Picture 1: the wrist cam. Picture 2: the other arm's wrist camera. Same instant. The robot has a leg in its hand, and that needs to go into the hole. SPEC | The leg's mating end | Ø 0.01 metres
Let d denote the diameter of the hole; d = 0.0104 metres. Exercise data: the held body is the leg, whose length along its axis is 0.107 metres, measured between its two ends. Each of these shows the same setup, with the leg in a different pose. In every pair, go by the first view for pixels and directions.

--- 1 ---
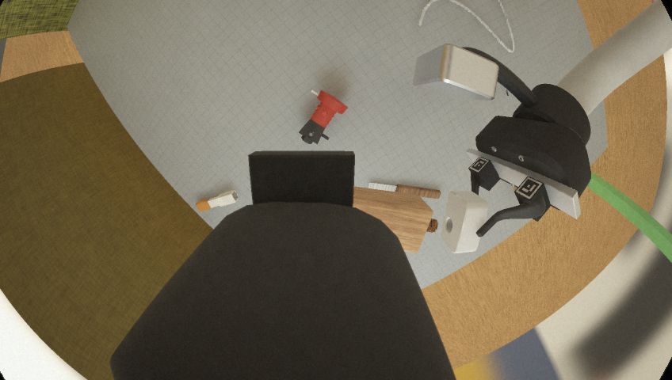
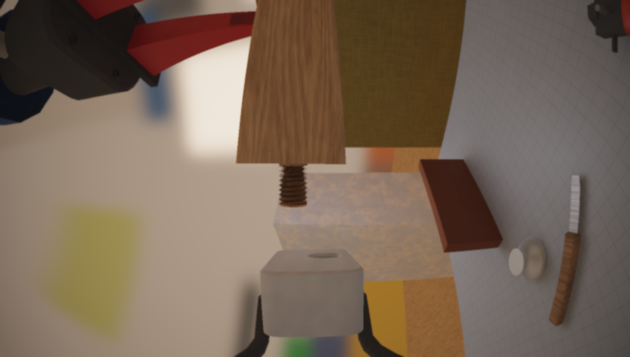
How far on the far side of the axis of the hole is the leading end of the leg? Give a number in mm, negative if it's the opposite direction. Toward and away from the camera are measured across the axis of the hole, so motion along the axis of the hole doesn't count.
-12.0

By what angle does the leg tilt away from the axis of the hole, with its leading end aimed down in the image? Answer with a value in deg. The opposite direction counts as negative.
10.5

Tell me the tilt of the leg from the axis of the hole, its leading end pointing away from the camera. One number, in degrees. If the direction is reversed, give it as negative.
3.9
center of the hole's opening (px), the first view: (448, 225)
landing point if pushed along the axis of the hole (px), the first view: (456, 224)

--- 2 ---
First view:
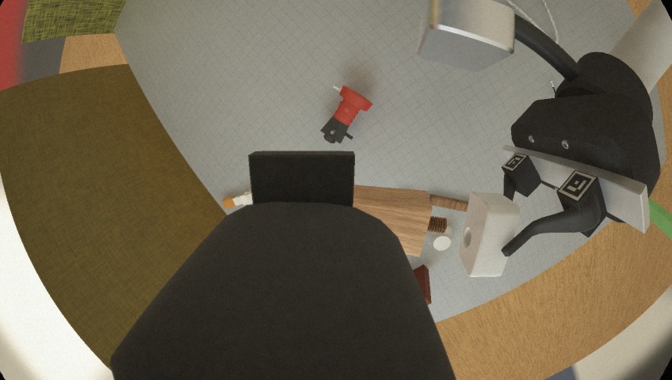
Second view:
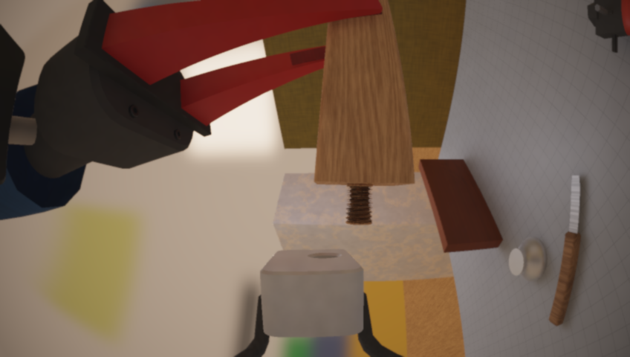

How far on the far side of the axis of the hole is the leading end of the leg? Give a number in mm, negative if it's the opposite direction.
10.8

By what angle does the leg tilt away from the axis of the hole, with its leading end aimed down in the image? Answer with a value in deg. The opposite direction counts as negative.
5.1

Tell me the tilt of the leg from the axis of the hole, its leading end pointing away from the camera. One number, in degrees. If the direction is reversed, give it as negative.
-0.8
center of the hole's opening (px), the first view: (467, 237)
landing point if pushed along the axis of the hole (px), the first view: (461, 226)

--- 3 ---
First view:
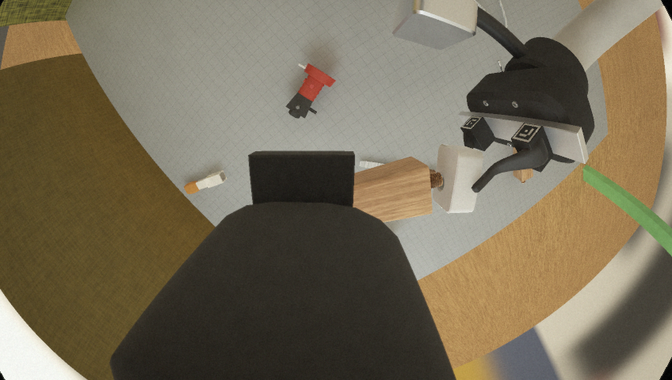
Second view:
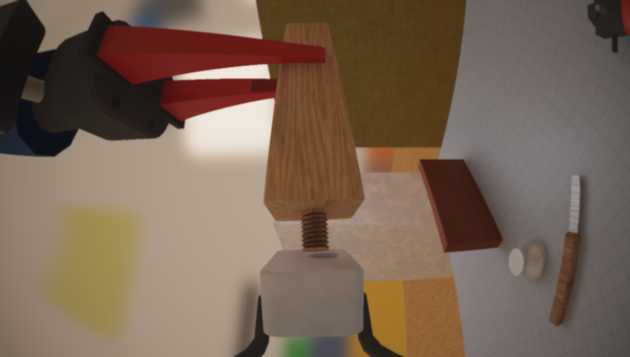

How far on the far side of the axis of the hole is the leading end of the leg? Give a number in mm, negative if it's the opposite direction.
-4.1

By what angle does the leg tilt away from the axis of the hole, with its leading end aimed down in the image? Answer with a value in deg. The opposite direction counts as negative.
-13.2

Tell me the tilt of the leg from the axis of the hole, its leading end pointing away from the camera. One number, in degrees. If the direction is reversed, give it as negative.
-3.1
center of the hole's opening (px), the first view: (440, 182)
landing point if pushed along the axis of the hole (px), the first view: (443, 179)

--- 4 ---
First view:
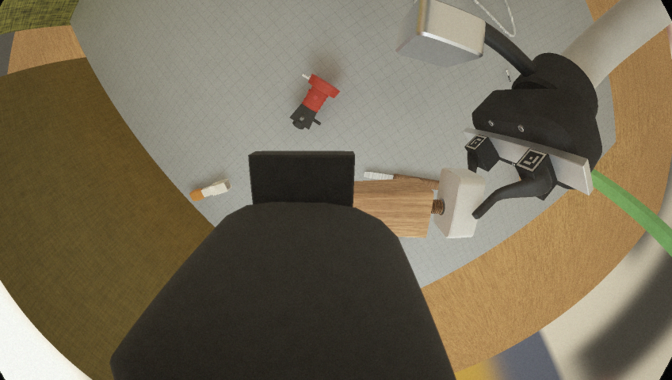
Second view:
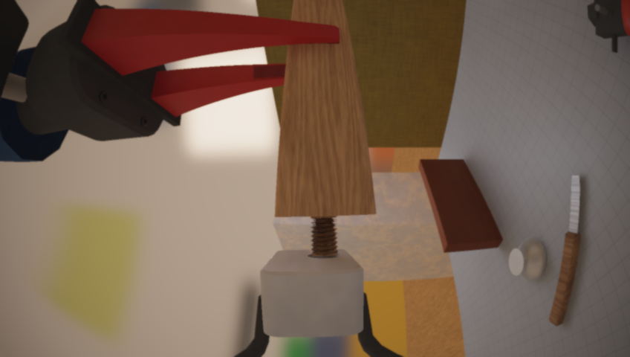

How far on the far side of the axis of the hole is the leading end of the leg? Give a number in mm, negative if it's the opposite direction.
0.0

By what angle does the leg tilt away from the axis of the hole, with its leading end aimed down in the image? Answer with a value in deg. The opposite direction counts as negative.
0.0

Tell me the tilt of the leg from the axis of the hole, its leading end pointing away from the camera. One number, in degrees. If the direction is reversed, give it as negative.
0.0
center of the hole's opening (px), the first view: (441, 206)
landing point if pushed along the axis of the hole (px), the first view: (441, 206)
